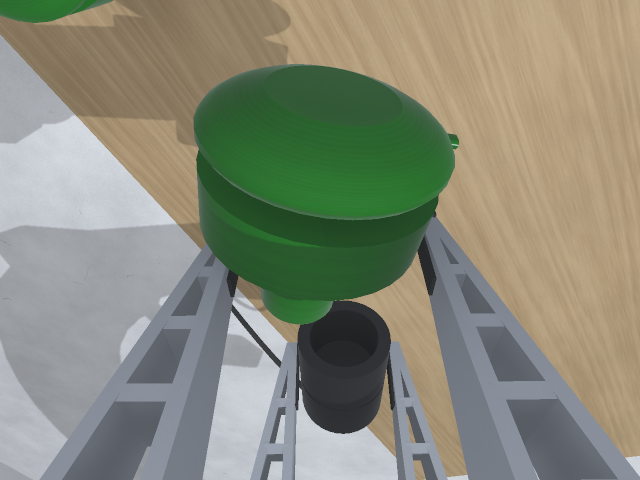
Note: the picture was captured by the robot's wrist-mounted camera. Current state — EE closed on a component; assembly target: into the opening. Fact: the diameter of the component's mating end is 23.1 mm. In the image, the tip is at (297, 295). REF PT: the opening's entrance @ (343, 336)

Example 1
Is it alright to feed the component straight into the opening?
No. Swing the component's back end 10 deg left, pivoting on its tip. Move the component 16 mm right and 7 mm to the far side. Then push it straight in.

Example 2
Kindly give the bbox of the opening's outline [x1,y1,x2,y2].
[309, 309, 378, 366]

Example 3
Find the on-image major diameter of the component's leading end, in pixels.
69 px

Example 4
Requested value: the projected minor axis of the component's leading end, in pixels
53 px

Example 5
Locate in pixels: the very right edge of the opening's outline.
(378, 335)

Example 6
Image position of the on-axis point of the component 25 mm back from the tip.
(307, 238)

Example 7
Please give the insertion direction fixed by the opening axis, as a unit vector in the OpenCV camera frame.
[0.01, 0.75, 0.66]

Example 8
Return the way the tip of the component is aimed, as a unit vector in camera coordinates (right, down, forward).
[-0.15, 0.73, 0.66]

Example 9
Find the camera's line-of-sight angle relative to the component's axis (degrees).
40 deg

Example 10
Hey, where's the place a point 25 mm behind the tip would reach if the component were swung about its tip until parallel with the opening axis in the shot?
(292, 236)

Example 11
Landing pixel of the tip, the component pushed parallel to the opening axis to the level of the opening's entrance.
(301, 351)

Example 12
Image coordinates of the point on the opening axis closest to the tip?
(346, 280)
